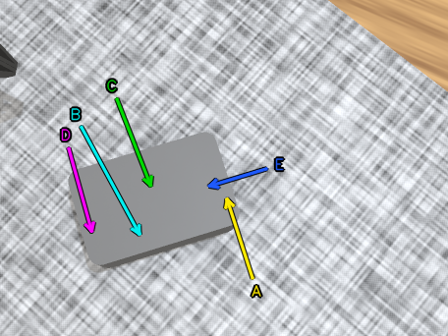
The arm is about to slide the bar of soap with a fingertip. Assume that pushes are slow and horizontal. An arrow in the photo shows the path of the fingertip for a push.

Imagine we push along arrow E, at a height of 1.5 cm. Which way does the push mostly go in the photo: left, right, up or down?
left

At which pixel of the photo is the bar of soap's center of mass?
[155, 201]

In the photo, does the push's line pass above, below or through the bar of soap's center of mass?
Through it

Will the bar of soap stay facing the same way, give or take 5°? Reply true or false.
true
